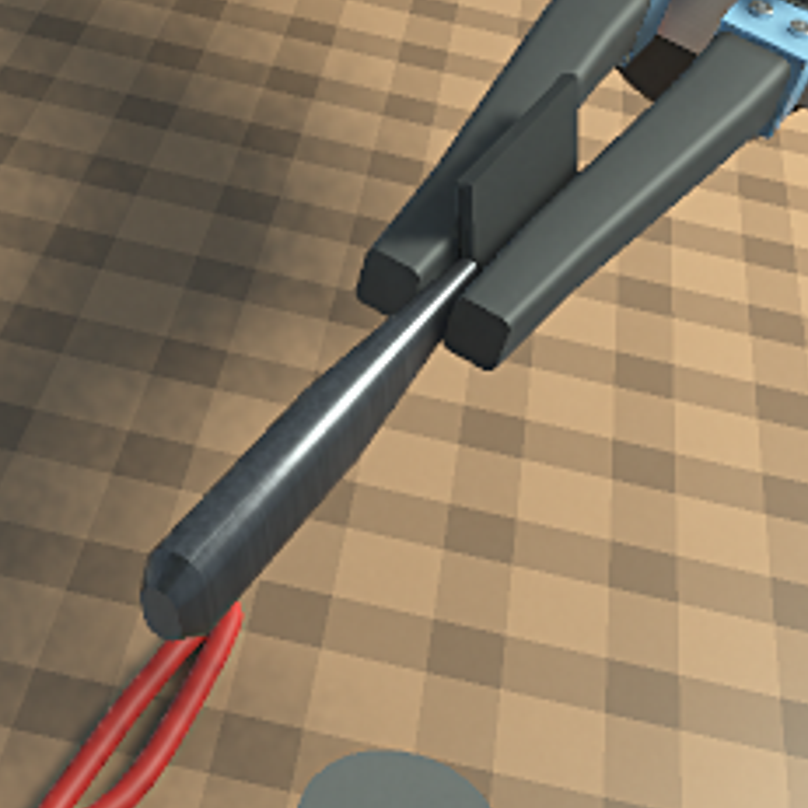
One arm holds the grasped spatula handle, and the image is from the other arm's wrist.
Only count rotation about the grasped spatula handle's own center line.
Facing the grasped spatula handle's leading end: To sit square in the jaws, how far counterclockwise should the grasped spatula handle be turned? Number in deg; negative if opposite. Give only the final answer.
-20
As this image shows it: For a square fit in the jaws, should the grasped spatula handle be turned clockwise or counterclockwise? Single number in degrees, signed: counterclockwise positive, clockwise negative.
-20
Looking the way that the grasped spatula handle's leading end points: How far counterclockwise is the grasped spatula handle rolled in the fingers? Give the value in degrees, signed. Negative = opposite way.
-20
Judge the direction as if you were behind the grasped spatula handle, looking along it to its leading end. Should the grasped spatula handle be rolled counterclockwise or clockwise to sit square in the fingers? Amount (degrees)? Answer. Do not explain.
Counterclockwise, 20 degrees
